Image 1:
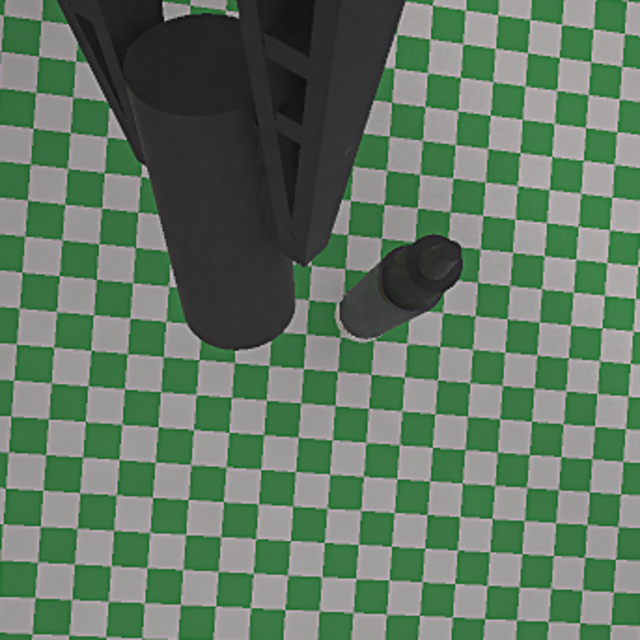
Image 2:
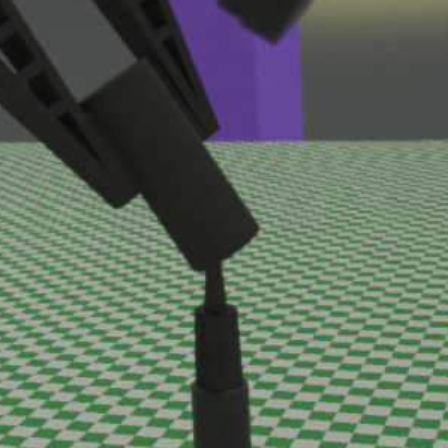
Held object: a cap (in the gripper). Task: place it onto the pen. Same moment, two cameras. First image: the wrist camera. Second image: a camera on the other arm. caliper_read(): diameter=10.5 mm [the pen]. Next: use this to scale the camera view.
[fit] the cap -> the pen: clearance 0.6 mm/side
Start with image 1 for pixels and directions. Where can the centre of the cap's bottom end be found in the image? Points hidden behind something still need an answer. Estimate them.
x=239, y=305
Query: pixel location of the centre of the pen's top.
x=452, y=251
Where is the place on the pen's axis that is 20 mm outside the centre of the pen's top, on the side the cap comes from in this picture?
x=493, y=222
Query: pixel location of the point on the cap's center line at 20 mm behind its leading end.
x=222, y=197
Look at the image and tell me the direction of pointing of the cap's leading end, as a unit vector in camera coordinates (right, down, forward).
[0.00, 0.50, 0.87]
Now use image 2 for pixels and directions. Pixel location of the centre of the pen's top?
x=213, y=259
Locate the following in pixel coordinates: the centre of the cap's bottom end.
x=227, y=249
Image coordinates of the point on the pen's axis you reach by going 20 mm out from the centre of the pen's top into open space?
x=208, y=167
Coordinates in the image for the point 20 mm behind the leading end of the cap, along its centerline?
x=166, y=161
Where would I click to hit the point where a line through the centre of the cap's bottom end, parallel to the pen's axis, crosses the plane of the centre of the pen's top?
x=229, y=300
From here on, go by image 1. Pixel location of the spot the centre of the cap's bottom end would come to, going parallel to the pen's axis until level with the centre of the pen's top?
x=237, y=313
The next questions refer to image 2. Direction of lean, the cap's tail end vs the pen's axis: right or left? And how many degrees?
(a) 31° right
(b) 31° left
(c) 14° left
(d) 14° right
b
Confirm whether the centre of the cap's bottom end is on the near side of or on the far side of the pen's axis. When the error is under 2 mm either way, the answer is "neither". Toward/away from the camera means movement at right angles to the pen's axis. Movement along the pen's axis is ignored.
Near side
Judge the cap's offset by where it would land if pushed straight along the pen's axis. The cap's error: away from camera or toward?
Toward the camera.
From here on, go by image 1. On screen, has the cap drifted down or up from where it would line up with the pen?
Down
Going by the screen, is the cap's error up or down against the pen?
The error is down on the screen.
